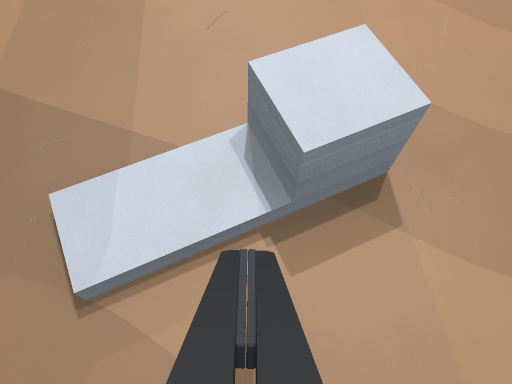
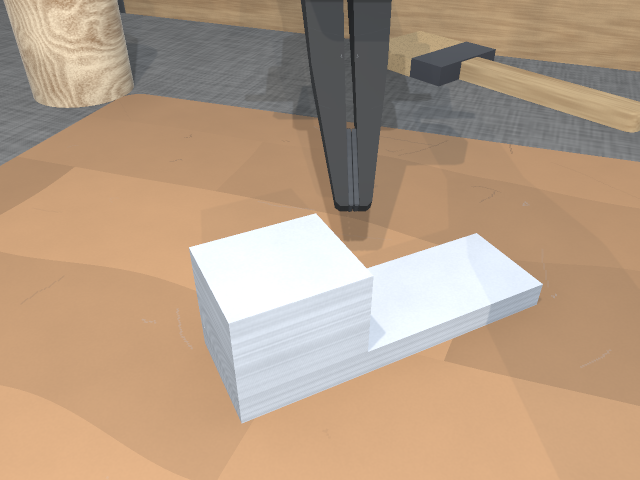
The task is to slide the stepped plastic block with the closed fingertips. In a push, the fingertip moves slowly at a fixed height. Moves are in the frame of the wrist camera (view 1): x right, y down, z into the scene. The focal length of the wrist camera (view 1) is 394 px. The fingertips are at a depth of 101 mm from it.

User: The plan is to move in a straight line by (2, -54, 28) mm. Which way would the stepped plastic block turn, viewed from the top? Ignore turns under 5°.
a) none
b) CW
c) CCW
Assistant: b
